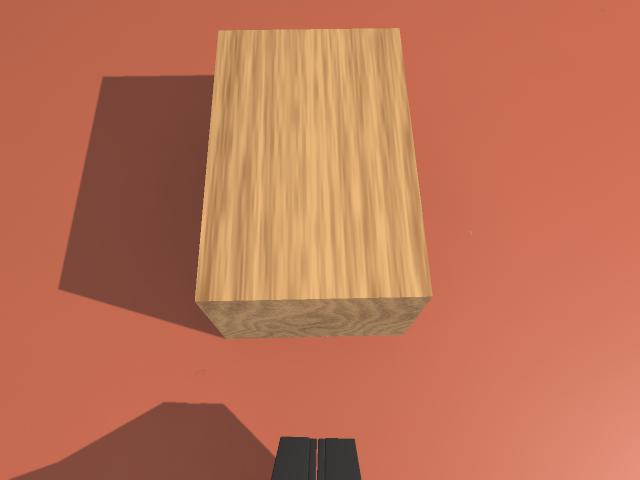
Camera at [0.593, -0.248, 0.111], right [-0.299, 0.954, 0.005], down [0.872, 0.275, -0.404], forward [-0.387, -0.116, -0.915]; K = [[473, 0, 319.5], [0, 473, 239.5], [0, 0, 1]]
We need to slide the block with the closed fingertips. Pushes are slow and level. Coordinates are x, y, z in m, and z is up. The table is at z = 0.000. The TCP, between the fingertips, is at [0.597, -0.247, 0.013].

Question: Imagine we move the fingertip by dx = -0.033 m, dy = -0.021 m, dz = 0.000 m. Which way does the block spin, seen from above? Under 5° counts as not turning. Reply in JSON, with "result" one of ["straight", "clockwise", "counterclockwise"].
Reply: {"result": "clockwise"}
